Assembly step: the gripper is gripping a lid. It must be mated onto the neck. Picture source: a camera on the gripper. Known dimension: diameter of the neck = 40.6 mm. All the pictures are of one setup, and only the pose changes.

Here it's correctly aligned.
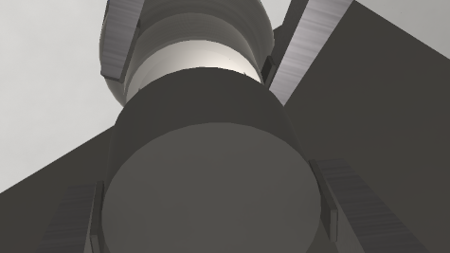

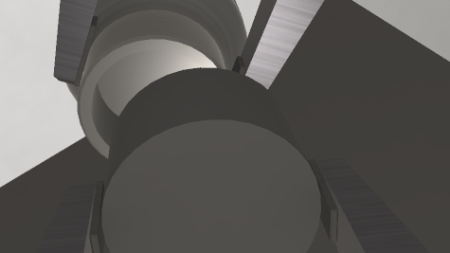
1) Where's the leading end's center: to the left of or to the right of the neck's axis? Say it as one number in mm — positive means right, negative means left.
+11
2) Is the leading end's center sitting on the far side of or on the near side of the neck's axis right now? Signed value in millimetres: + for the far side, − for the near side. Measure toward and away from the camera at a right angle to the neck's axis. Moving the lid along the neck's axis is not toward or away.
+7
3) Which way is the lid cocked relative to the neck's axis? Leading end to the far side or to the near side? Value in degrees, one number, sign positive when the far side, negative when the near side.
+2

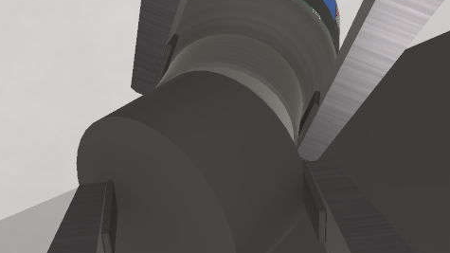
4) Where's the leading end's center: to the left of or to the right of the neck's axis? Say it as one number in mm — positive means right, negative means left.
+3
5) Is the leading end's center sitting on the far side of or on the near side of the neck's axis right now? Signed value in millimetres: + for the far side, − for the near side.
-2
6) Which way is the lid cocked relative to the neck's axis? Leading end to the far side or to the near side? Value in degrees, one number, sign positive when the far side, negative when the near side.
-9

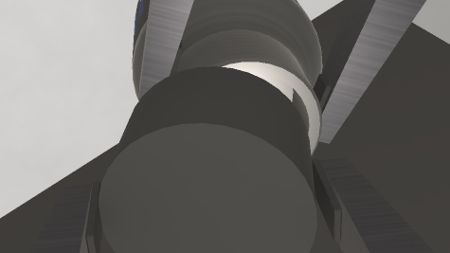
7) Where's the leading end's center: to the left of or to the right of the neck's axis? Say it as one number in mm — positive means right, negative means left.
-8

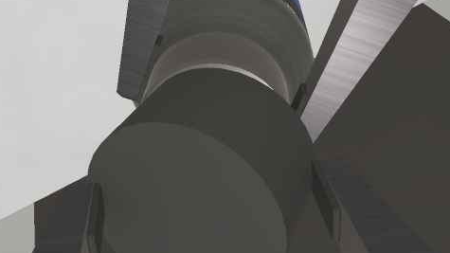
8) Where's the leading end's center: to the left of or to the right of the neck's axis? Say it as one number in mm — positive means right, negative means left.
+3
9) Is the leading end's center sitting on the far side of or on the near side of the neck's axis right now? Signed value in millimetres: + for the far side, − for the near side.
-1
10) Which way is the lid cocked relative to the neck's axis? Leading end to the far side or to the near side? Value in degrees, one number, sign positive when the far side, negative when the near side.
-3

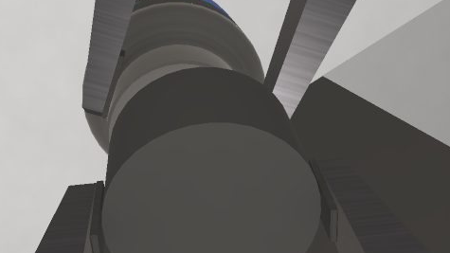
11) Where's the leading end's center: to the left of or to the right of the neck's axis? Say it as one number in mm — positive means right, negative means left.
+4
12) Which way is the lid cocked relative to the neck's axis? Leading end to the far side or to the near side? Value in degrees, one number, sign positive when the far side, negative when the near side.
-10

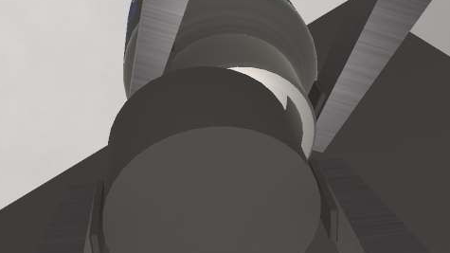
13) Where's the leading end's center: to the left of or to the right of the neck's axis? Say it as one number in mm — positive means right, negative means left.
-9
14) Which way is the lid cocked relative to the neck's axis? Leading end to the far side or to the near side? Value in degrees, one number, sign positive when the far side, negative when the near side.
-2

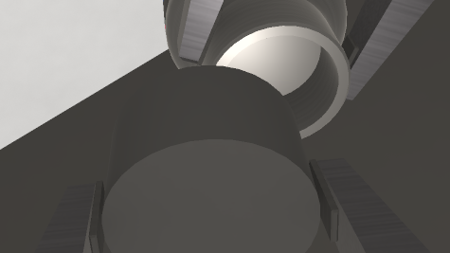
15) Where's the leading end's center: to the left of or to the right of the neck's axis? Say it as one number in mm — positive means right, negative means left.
-22
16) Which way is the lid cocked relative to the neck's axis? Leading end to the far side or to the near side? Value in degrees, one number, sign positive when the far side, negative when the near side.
-1
